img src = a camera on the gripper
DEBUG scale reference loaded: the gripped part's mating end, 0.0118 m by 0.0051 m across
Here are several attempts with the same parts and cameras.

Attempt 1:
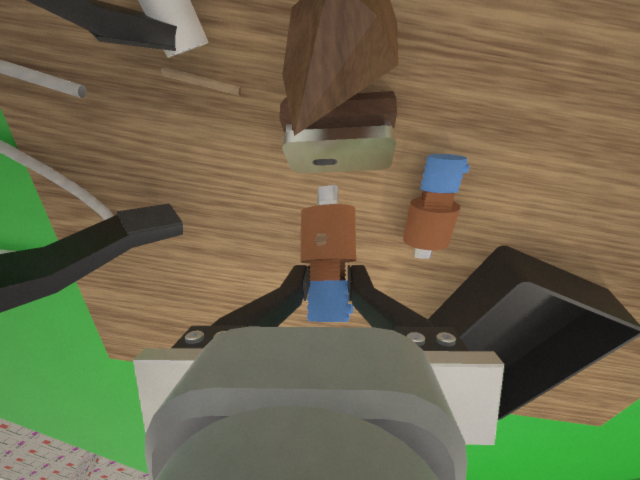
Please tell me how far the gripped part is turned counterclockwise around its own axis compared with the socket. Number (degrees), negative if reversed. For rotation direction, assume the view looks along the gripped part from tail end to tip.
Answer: +14.4
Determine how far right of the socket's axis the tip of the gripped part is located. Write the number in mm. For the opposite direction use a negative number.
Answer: +1.6
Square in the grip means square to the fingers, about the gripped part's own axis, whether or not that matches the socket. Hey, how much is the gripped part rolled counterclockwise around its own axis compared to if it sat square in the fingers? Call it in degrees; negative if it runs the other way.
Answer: +17.1
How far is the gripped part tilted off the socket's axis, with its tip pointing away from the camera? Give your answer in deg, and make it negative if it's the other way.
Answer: -4.2
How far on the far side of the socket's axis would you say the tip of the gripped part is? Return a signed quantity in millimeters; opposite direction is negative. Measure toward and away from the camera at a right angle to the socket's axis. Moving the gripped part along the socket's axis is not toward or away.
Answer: +2.5
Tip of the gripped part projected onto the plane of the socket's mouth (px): (327, 164)

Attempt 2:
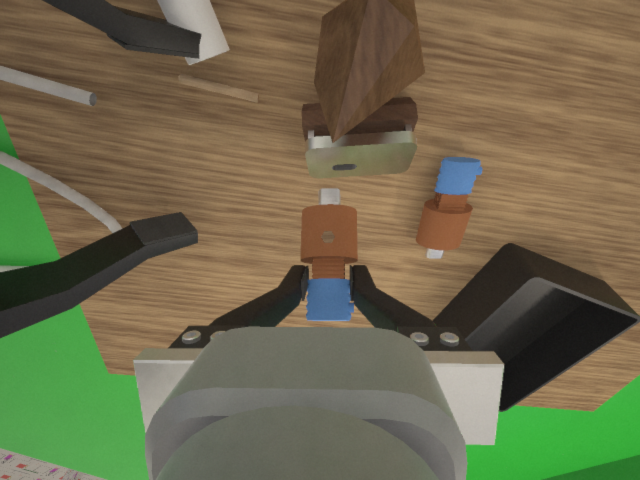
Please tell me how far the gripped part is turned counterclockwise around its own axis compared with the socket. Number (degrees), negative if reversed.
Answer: +0.7
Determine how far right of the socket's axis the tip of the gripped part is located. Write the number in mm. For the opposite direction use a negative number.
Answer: -8.8
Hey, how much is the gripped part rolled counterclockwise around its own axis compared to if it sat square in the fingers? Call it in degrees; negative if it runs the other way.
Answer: +0.7
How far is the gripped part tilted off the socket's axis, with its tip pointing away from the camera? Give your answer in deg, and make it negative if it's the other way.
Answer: +2.2
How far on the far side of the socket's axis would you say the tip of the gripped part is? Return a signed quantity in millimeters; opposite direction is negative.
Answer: +4.5
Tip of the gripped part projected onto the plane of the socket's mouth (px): (328, 172)

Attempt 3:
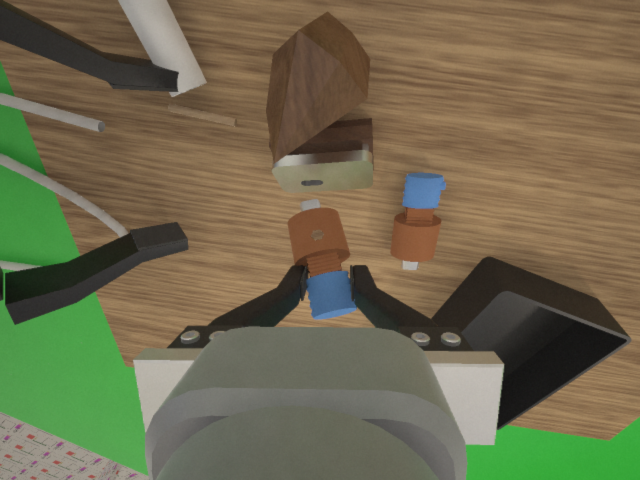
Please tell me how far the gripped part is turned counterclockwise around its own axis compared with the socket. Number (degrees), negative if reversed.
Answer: -5.8
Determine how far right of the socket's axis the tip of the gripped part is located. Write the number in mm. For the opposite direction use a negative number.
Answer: -1.1
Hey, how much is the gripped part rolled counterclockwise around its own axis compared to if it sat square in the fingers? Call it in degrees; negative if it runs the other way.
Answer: +1.8
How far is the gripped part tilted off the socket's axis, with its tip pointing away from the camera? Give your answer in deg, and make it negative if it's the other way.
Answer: +17.2
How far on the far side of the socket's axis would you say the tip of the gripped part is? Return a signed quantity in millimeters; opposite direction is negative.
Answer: +1.3
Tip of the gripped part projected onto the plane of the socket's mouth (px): (309, 183)

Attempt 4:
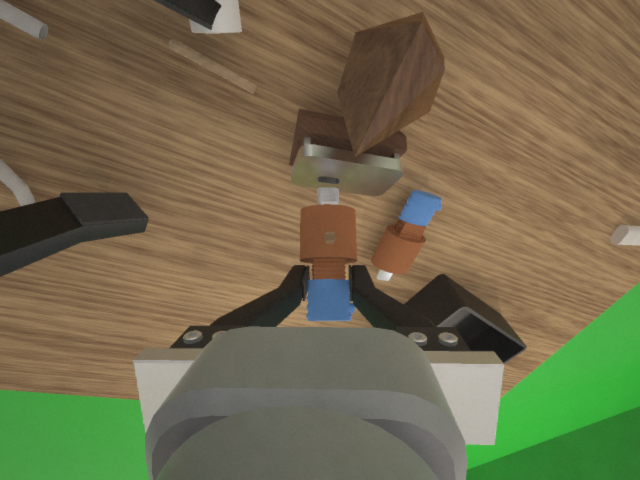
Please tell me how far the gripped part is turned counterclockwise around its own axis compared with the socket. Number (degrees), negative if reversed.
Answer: +12.1
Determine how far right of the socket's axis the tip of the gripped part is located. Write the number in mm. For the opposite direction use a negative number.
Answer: -0.4
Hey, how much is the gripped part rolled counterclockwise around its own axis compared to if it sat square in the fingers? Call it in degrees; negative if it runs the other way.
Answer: -6.9
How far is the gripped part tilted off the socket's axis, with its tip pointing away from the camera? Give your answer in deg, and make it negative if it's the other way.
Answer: -2.0
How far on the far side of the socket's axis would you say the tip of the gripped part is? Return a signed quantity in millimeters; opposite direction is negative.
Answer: +1.6
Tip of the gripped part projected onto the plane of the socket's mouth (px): (328, 181)

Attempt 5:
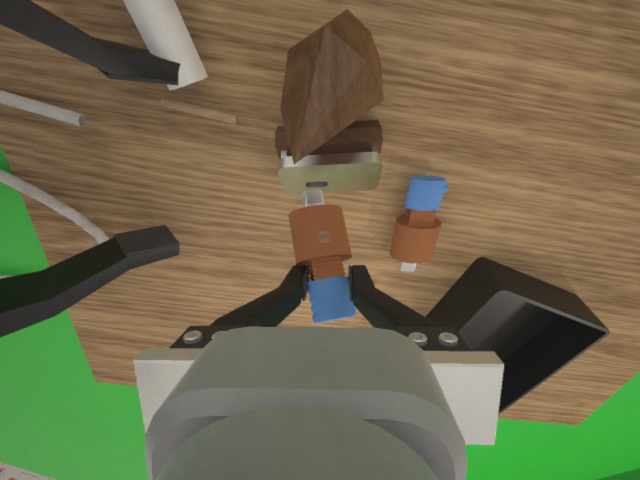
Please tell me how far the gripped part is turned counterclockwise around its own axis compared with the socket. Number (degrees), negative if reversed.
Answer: -13.6
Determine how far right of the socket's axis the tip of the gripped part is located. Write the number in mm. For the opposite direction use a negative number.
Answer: -3.0
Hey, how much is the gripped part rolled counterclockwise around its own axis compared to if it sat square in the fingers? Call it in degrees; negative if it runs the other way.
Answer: -13.5
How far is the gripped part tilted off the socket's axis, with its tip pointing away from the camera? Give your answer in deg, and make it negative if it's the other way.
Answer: +0.7
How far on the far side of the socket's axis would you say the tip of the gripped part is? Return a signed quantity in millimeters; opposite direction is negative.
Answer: -6.7
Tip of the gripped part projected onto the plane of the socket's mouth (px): (311, 178)

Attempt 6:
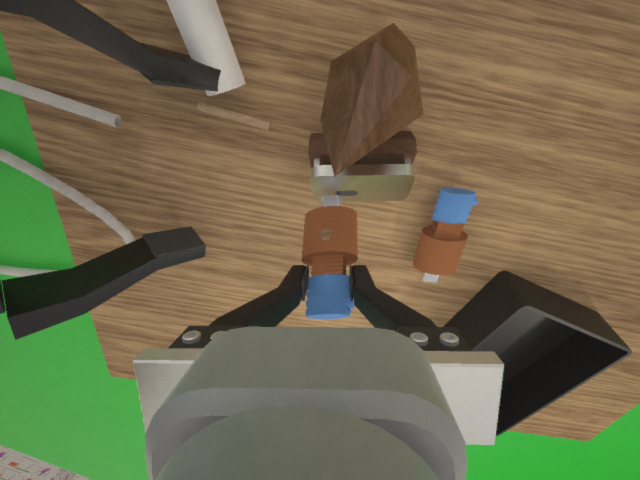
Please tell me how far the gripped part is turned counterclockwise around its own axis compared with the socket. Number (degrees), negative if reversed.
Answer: +9.9
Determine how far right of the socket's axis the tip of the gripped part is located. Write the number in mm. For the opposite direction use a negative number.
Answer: -8.8
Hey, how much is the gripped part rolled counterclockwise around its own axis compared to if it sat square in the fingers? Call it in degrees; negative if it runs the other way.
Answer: +9.8
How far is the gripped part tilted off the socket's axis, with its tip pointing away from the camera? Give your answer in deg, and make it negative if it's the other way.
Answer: +12.0
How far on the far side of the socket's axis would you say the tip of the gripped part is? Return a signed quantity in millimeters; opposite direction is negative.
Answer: +0.1
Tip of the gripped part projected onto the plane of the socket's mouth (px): (331, 193)

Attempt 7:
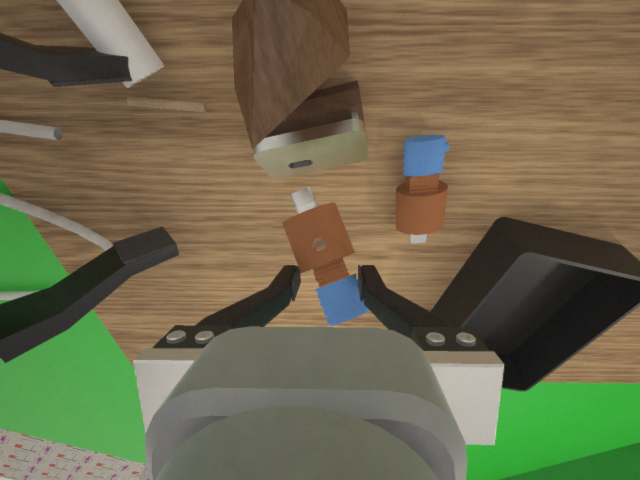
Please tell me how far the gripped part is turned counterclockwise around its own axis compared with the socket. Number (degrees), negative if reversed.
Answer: -4.6
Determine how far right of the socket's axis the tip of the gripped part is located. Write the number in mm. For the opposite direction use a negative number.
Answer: -1.7
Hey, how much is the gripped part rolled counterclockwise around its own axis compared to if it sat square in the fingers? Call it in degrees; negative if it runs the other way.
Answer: +1.3
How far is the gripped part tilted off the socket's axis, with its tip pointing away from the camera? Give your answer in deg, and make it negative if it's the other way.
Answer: -7.0
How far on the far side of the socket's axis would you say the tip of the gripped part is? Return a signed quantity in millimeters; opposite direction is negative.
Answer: -0.3
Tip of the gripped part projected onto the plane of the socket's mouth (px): (297, 164)

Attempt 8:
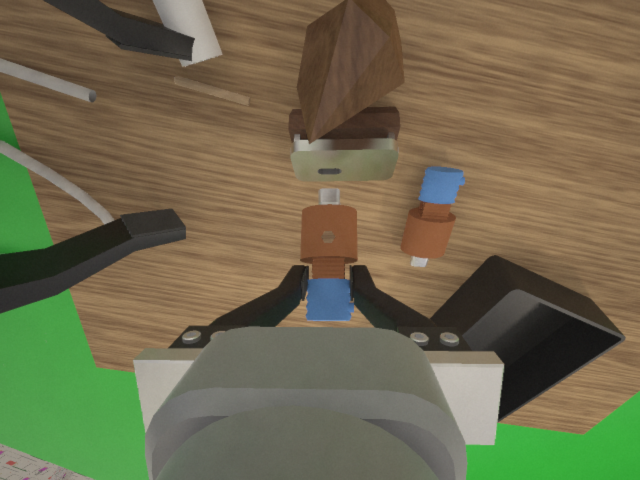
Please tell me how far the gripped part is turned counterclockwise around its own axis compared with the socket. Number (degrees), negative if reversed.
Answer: 0.0
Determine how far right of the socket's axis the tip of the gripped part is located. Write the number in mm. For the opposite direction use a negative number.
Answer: 0.0
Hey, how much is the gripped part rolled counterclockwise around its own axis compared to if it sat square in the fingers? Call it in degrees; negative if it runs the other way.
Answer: 0.0
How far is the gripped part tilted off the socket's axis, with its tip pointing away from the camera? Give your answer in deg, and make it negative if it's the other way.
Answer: 0.0
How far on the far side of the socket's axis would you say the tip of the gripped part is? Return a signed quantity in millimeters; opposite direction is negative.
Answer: 0.0
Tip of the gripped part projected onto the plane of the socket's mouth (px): (329, 171)
